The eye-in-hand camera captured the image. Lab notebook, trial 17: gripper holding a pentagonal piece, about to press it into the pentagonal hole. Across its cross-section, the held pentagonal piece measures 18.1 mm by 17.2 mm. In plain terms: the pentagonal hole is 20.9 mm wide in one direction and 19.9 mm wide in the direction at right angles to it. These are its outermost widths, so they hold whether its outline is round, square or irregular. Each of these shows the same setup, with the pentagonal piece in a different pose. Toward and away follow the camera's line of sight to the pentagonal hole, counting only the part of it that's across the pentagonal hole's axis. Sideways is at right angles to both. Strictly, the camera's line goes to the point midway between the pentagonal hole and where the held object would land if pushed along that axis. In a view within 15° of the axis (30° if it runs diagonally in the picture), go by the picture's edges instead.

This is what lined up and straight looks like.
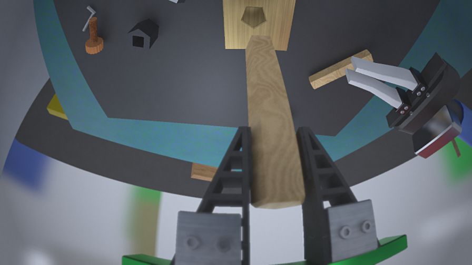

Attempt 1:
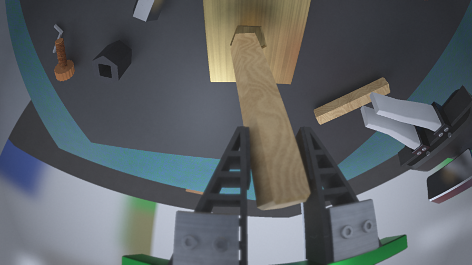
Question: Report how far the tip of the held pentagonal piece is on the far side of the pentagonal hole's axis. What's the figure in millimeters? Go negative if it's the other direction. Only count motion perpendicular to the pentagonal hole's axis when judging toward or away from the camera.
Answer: 1
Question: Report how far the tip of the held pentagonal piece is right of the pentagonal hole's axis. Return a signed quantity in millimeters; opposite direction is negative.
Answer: -3
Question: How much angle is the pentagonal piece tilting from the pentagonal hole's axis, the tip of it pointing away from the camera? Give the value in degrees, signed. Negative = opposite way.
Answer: -5.6
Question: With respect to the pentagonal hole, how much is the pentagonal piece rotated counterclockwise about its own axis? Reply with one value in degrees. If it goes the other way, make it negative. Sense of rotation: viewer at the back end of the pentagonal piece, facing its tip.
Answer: 1.2
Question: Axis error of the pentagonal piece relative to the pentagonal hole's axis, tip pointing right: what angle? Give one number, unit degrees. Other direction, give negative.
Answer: -6.7

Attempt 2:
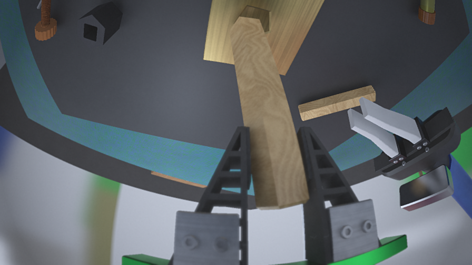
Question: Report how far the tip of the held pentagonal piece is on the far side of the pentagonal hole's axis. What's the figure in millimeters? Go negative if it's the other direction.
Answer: 1
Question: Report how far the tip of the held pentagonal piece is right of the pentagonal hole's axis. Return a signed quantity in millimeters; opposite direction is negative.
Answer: -5
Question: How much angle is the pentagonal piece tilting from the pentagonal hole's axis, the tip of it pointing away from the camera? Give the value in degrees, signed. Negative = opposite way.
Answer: -12.8
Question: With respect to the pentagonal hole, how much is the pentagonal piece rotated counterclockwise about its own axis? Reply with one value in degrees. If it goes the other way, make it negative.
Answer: 1.4
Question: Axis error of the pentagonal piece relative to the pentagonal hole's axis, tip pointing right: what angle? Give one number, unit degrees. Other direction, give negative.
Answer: -5.6

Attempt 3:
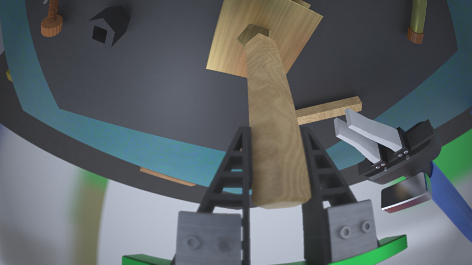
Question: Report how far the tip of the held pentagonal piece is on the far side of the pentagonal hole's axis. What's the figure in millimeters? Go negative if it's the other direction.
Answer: 1
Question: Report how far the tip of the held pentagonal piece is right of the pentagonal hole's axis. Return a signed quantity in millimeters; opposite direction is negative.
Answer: 3
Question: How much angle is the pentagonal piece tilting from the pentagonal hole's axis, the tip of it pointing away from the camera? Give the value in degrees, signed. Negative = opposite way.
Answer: 0.0
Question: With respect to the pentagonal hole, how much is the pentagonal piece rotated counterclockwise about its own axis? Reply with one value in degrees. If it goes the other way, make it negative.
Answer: -7.8
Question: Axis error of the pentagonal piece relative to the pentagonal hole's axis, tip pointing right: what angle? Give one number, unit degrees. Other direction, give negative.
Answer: 0.0

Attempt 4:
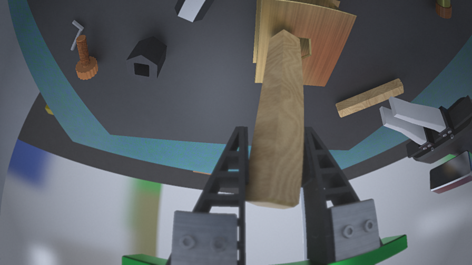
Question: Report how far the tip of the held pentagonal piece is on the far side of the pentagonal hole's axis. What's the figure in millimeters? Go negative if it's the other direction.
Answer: -12
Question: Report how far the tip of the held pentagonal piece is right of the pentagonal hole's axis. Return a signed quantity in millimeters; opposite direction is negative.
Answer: -6
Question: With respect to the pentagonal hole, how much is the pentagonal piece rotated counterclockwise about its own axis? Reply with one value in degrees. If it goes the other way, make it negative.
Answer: -23.3
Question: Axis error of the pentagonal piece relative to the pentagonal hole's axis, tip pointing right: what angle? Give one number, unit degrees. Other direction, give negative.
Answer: 10.2

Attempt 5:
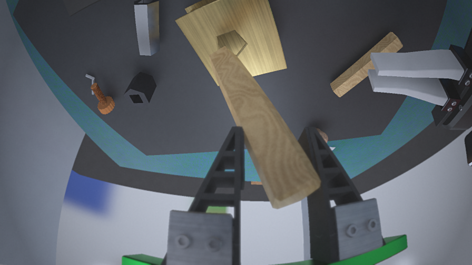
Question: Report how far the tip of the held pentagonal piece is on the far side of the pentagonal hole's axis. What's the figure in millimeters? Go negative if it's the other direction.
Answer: 2
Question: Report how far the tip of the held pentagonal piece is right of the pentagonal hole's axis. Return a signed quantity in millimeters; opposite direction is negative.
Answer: -4
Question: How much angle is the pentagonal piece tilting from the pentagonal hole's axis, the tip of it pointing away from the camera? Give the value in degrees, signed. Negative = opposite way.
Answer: 11.1
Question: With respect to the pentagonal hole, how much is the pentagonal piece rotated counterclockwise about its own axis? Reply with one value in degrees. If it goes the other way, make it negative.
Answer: 2.6
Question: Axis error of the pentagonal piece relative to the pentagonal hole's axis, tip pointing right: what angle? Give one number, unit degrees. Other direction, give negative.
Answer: -17.9

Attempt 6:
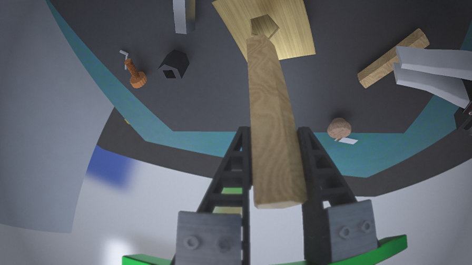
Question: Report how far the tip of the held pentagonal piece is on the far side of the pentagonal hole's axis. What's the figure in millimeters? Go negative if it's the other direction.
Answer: -2
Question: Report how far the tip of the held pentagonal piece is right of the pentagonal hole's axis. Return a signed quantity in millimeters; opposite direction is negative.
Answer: -1
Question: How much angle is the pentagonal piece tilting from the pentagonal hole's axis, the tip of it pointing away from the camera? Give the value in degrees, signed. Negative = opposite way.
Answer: 5.7
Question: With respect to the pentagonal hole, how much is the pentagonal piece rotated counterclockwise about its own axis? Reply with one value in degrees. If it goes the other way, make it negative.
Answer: -1.5
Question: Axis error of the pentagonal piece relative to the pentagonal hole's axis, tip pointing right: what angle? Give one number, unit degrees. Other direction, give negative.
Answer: -9.4

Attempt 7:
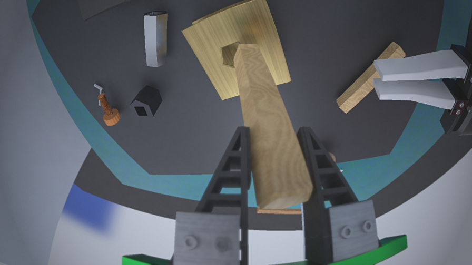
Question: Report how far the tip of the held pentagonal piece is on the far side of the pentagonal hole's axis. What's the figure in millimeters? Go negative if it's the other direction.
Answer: -8
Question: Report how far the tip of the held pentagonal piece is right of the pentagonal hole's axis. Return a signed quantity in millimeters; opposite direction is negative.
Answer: 8
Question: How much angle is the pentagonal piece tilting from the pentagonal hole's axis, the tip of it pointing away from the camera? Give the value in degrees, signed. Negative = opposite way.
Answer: -2.1
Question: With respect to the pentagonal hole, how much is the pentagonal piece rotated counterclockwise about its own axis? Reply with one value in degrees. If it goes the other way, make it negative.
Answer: -22.4
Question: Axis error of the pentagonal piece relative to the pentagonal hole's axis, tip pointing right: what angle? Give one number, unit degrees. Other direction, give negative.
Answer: -10.1
